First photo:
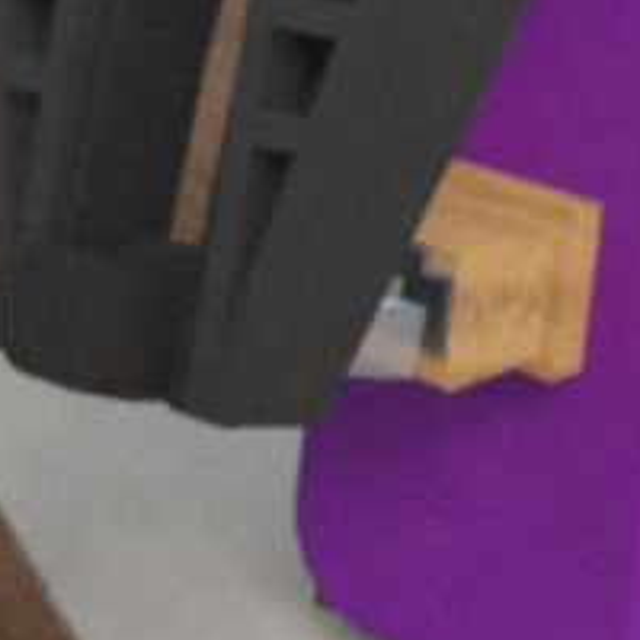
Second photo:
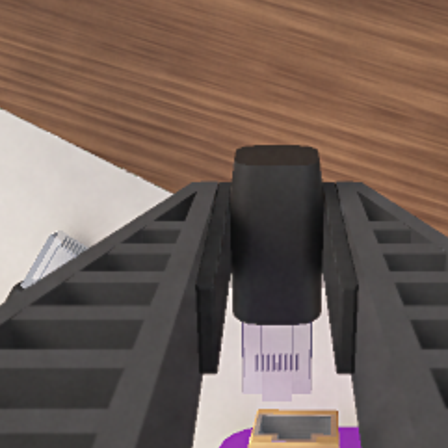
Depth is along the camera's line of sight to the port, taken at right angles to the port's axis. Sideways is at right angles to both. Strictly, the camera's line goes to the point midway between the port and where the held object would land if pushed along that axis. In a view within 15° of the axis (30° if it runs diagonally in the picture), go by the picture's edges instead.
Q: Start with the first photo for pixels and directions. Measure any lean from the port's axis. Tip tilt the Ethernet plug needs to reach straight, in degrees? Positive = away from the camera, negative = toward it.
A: -5°
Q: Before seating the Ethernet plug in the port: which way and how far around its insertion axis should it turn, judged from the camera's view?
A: clockwise 4°
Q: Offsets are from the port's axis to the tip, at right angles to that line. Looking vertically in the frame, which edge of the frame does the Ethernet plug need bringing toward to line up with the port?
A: The top edge
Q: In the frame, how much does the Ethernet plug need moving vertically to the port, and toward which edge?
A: 2 mm, toward the top edge
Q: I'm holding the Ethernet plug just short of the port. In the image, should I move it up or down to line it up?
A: up
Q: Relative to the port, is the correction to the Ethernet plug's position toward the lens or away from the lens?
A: Away from the lens
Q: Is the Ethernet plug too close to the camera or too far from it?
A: Too close
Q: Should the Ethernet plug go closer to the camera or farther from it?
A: Farther
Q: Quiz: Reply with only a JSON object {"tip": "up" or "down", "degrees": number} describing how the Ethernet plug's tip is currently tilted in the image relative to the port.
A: {"tip": "down", "degrees": 12}
